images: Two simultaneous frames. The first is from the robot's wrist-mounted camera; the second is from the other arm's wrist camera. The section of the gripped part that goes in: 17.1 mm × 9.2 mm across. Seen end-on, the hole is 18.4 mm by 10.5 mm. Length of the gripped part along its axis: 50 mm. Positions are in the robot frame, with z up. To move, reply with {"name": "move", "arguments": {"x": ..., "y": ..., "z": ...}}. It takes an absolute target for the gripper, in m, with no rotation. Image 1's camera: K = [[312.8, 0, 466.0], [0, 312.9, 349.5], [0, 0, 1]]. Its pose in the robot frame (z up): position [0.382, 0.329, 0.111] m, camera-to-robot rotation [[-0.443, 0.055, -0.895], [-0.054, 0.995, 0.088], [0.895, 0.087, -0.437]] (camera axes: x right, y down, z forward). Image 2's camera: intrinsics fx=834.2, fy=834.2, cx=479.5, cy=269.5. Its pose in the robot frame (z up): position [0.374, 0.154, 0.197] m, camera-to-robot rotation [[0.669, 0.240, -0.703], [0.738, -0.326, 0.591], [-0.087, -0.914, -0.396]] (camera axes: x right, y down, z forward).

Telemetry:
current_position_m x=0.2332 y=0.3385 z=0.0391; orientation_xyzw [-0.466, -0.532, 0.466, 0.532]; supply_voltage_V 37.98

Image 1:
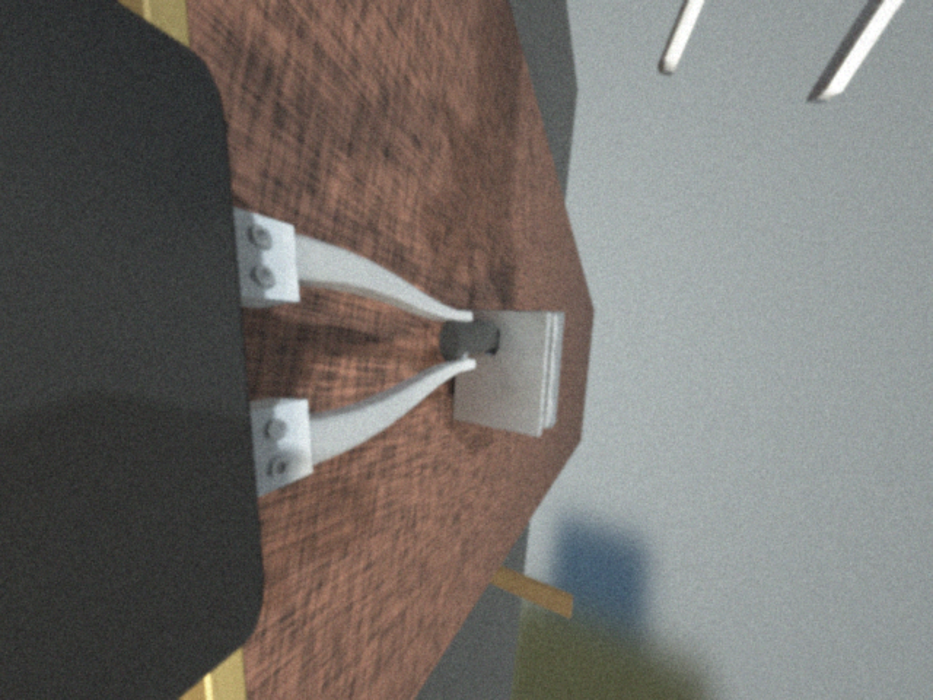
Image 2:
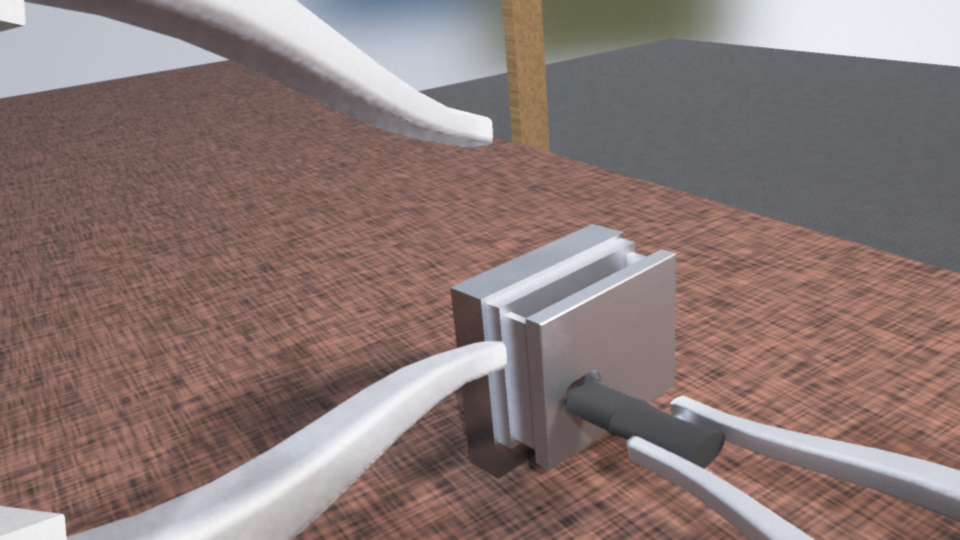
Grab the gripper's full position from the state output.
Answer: x=0.2332 y=0.3385 z=0.0391
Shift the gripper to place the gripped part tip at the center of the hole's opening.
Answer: {"name": "move", "arguments": {"x": 0.2311, "y": 0.3418, "z": 0.0391}}
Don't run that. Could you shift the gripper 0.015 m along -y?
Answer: {"name": "move", "arguments": {"x": 0.2332, "y": 0.3235, "z": 0.0391}}
